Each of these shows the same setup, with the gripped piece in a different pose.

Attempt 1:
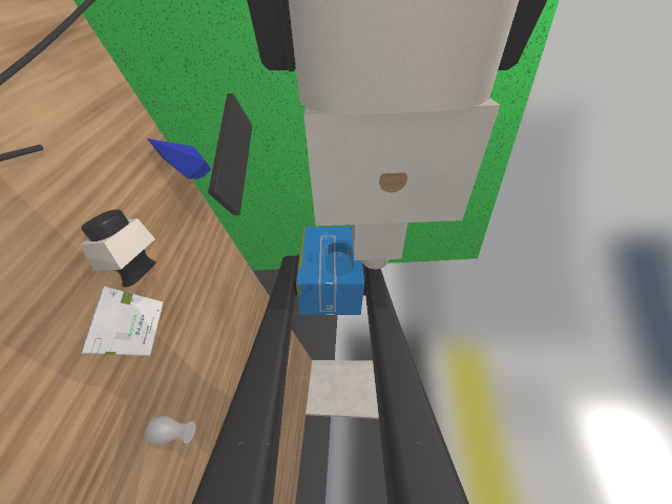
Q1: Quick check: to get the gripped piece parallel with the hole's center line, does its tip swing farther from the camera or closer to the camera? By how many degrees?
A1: 1° closer
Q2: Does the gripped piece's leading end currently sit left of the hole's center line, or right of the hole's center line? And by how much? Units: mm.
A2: 16.6 mm right
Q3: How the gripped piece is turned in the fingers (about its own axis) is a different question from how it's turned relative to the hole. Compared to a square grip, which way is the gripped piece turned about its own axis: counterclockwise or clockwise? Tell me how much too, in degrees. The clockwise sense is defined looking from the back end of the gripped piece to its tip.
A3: 0°
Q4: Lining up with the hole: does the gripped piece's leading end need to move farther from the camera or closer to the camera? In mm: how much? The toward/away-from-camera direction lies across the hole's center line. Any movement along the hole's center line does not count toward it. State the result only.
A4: 1.6 mm farther
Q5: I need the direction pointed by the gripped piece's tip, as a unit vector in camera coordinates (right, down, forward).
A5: [0.05, 0.74, 0.67]

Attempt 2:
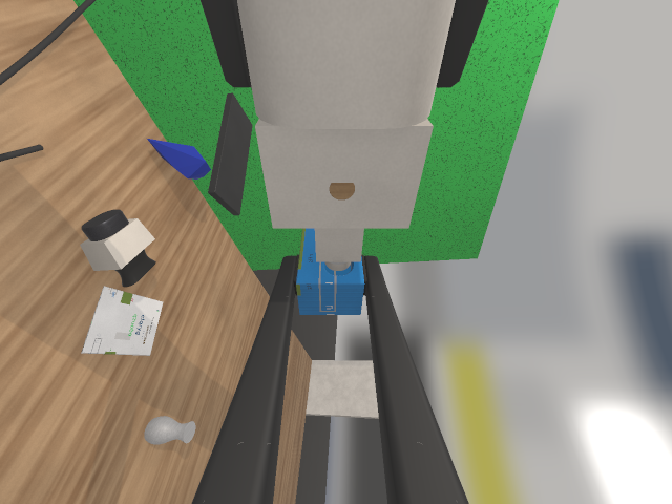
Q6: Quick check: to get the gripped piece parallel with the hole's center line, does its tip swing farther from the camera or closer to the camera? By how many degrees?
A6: 0°
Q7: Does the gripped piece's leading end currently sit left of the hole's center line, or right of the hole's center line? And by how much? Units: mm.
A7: 0.2 mm left
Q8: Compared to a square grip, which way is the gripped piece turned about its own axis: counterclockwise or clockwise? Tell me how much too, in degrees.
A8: 0°
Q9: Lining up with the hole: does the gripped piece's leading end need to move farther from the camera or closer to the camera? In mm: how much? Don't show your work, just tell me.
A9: 0.1 mm closer
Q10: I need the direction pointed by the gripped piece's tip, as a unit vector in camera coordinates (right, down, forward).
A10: [0.00, 0.74, 0.67]

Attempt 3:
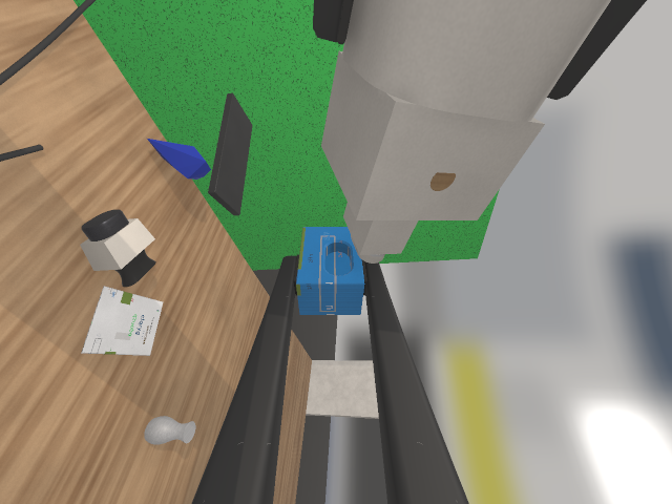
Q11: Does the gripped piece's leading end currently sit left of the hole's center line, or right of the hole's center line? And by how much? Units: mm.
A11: 13.1 mm right
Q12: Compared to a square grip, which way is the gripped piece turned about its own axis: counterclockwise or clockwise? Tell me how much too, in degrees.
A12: 19° counterclockwise
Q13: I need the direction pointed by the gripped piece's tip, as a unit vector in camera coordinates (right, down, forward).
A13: [-0.20, 0.72, 0.67]

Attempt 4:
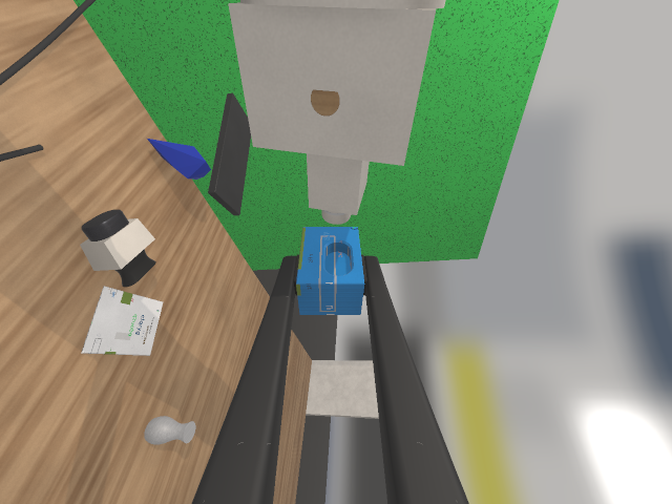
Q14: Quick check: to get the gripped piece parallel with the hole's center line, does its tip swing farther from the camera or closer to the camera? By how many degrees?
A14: 0°
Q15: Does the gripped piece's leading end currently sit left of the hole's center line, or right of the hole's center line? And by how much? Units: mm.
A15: 0.2 mm left
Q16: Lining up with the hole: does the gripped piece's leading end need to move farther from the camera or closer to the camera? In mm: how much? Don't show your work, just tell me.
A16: 4.5 mm closer
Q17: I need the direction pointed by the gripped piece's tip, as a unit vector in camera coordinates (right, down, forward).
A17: [-0.02, 0.74, 0.67]

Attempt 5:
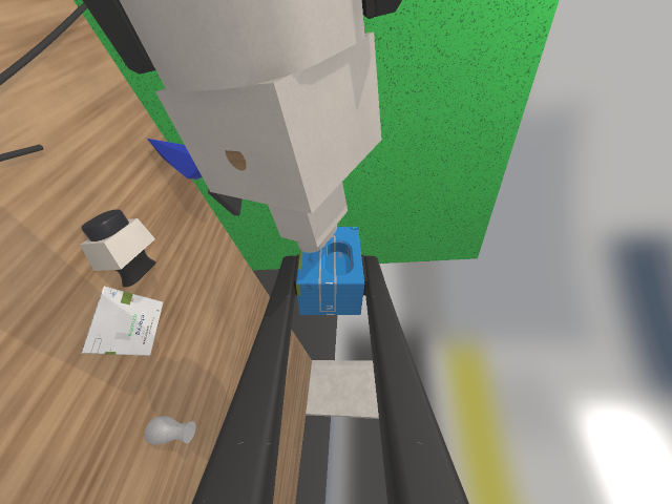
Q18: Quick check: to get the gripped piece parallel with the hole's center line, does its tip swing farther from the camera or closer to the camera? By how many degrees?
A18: 0°
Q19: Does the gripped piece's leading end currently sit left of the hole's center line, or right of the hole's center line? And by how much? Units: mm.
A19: 9.1 mm left
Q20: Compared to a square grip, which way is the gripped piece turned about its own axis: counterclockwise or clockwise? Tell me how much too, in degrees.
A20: 31° clockwise
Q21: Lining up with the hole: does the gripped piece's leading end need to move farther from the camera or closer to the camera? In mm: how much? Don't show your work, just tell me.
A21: 0.2 mm farther
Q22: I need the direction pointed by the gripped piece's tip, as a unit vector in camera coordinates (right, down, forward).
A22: [0.19, 0.73, 0.66]
